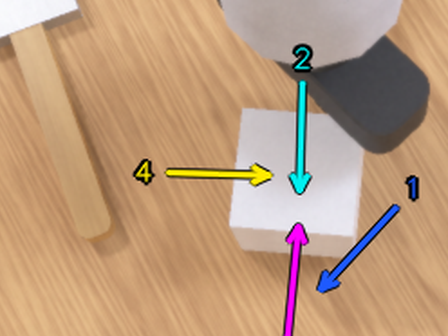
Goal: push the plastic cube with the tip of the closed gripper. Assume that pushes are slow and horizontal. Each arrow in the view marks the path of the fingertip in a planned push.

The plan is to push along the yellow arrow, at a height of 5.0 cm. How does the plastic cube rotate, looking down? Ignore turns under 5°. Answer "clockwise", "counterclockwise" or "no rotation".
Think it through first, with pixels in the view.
The push goes from (168, 172) to (268, 175).
In the view, it goes mostly right.
The center of mass is at (300, 185). Projected to the push's height, it's at (297, 175).
The push's line passes through the center of mass.
Pushing right, through the center of mass, slides it with almost no turn.
Answer: no rotation
